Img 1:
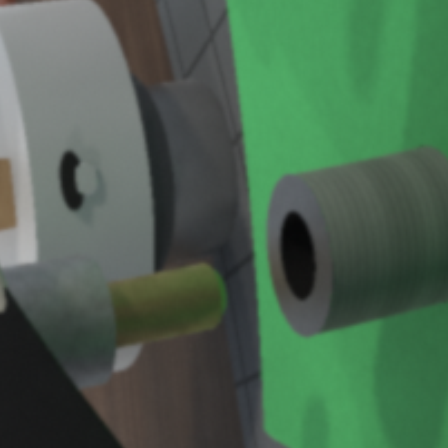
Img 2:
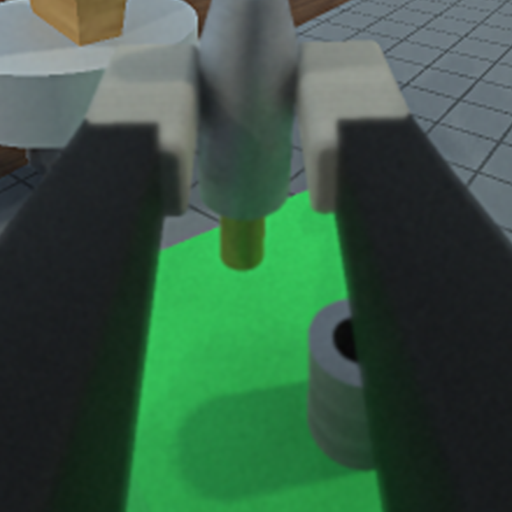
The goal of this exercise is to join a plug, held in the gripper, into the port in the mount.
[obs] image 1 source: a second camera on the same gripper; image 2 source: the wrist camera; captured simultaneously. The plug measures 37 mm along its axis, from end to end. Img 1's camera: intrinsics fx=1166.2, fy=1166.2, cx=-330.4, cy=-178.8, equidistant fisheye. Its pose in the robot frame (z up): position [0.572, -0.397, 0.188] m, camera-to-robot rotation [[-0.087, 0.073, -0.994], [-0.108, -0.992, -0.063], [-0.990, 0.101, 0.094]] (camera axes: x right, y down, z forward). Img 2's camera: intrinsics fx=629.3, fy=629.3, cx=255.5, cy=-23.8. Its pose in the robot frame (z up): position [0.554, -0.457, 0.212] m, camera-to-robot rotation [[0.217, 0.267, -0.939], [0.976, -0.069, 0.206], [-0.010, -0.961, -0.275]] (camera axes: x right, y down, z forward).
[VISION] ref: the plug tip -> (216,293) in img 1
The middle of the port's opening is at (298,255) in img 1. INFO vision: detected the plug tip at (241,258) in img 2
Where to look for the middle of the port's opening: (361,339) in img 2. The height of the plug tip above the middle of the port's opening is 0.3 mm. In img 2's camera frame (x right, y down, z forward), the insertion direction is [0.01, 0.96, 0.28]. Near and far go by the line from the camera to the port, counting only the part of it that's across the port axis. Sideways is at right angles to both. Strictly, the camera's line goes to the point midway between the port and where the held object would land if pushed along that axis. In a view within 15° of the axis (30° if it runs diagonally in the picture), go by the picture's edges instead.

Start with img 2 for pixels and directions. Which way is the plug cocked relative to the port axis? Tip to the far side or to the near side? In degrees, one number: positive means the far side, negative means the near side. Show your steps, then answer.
If it were straight, the plug would be seen about 50° from end-on
It's seen about 45° from end-on
Its back end leans 50 - 45 = 5° to the near side, so its tip points to the far side
Answer: 5
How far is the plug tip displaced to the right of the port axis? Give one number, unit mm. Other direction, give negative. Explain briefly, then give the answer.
Tip at (241,258), port at (361,339)
Gap along the axis ≈ 0.3 mm
Pushed straight in, it lands at (241,261)
Its miss has a component of 120.0 px left
Scale that way ≈ 8.63 px/mm
Offset = 120.0 / 8.63 = 13.9 mm
Answer: -13.9
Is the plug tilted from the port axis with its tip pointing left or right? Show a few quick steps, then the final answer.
Tip at (241,258)
30 mm back along its center line: (248,44)
If it were straight, that would be at (237,34)
The difference has a component of 13.4 px right
At about 9.04 px/mm, that's 13.4 / 9.04 = 1.5 mm
Its back end leans asin(1.5 / 30) = 3° that way, so its tip points left
Answer: Left
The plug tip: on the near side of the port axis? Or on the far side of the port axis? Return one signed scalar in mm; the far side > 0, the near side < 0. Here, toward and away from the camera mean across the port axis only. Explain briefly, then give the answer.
Img 2: tip at (241,258), port at (361,339)
Img 1: tip at (216,293), port at (298,255)
Let g be the gap along the axis, d the offset away from img 2's camera, and s the offset to the right in img 2
s ≈ -13.9 mm
In img 2 it looks 6.8 mm out along the axis: 0.7 g + 0.71 d + 0.09 s = 6.8
In img 1 it looks 1.8 mm across the axis (down is positive): -0.71 d - 0.7 s = 1.8
Solving: g = 0.2 mm, d = 11.2 mm
Answer: 11.2
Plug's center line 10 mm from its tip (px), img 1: (104,317)
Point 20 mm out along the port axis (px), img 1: (16,304)
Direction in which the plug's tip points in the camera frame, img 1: [1.00, -0.08, 0.00]
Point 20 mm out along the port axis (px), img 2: (369,176)
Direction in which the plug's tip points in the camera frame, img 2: [-0.03, 0.93, 0.36]
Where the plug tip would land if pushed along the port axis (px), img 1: (220,293)
